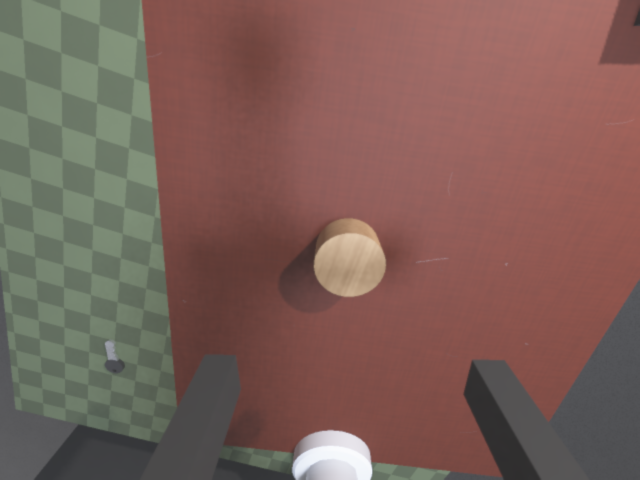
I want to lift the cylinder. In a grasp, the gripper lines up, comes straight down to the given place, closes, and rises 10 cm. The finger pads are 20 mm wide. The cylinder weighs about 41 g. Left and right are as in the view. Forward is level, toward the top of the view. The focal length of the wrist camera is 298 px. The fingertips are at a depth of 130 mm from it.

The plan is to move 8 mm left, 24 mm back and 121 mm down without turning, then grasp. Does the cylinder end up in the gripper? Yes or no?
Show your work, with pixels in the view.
Open fingertips: (272, 279) and (390, 280)
Their height above the table: 8 mm
Way in: clear.
The fingers overlap it by 24 mm from their tips.
They only catch its edge, so the first finger pushes it aside.
Answer: No
